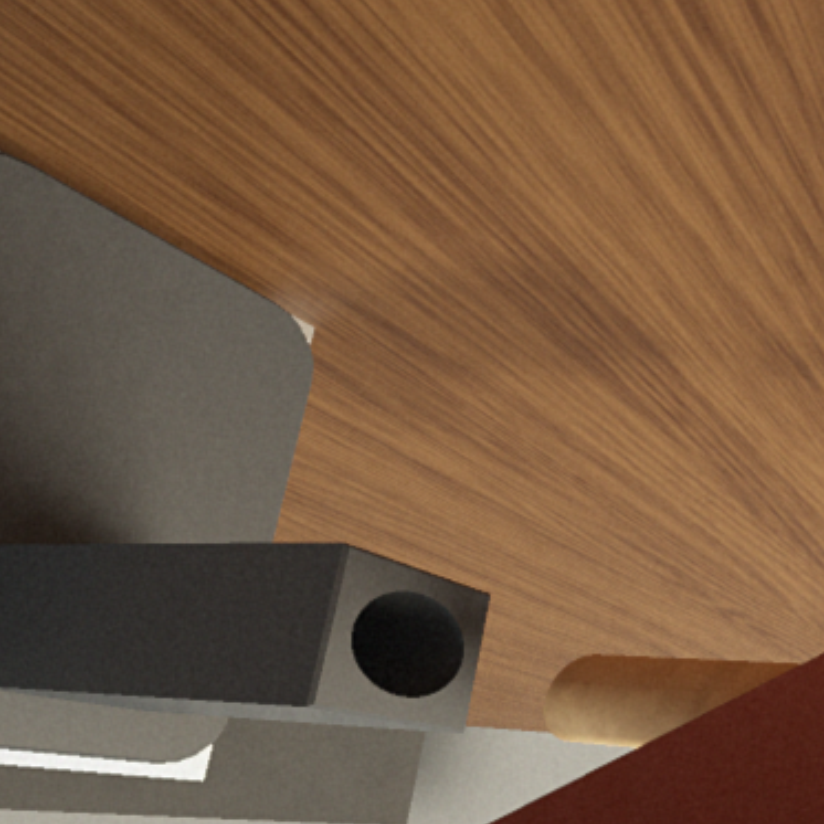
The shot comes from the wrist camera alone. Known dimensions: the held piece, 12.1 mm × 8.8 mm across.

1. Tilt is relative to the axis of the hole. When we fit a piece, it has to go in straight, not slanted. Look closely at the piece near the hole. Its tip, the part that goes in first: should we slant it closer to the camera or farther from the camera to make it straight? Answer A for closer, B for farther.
A
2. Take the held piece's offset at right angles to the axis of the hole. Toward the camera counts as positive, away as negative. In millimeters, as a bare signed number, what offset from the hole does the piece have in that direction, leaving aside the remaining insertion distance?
-14.1
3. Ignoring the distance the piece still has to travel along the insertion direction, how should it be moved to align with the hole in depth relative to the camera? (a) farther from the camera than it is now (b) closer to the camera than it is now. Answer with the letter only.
b
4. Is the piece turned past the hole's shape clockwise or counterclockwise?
counterclockwise
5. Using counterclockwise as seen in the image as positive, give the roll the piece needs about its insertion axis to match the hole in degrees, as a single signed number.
-31
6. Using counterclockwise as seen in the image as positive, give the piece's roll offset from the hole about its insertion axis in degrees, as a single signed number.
31
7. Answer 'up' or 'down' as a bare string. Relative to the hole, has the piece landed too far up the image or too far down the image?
down
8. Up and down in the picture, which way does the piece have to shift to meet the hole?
Up
